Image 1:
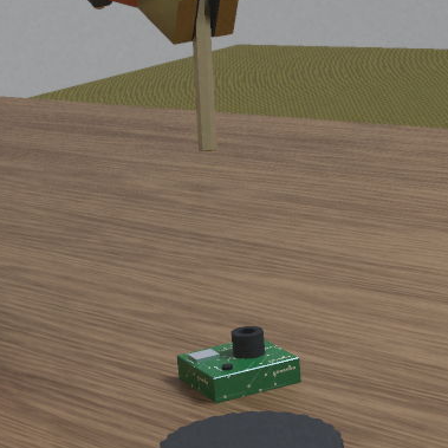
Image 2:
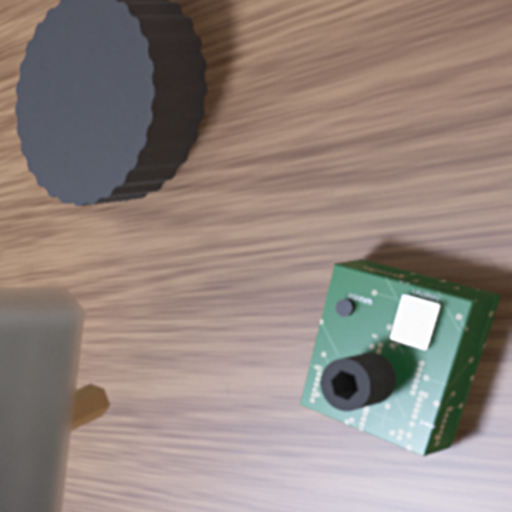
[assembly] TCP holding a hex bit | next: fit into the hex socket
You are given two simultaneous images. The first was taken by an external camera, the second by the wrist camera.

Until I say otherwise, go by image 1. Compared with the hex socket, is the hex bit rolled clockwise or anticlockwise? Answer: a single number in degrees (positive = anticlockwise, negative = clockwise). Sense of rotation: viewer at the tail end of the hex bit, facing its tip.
1
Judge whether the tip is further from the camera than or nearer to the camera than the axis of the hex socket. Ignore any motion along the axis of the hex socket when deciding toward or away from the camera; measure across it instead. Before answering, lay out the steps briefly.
Image 1: tip at [207, 150], hex socket at [247, 331]
Image 2: tip at [98, 399], hex socket at [344, 385]
Let g be the gap along the axis, d the offset away from image 1's camera, and s the offset to the right in image 1
s ≈ -8.1 mm
In image 1 it looks 66.6 mm out along the axis: 0.95 g + 0.32 d = 66.6
In image 2 it looks -9.0 mm across the axis (down is positive): 0.85 d + 0.52 s = -9.0
Solving: g = 72.0 mm, d = -5.6 mm
Answer: Nearer
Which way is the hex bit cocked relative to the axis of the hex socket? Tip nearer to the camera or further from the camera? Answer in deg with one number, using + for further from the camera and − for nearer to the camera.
-9
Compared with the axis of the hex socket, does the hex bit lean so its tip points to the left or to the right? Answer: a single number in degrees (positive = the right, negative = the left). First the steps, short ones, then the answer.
Tip at [207, 150]
50 mm back along its center line: [200, 12]
If it were straight, that would be at [194, 13]
The difference has a component of 5.9 px to the right
At about 2.83 px/mm, that's 5.9 / 2.83 = 2.1 mm
Its tail end leans asin(2.1 / 50) = 2° that way, so its tip points to the left
Answer: -2
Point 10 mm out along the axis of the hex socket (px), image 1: [244, 306]
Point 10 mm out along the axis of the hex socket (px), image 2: [314, 392]
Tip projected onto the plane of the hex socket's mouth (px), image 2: [348, 341]
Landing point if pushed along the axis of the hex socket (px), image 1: [225, 337]
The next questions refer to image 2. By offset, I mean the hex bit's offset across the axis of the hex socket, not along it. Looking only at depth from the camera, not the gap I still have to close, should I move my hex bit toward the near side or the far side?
Toward the far side.
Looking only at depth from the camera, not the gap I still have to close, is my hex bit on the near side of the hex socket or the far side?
It's on the near side.
